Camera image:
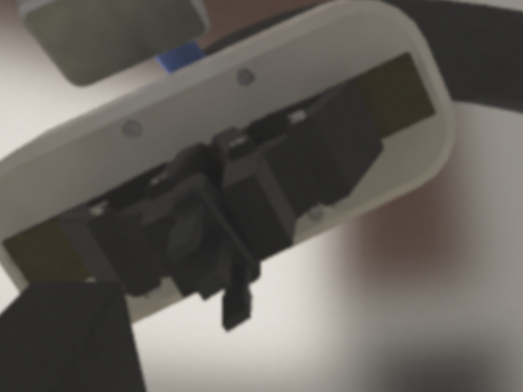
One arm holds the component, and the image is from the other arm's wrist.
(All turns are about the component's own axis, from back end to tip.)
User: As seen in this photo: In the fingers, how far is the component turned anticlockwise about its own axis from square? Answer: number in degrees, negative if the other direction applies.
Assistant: 6
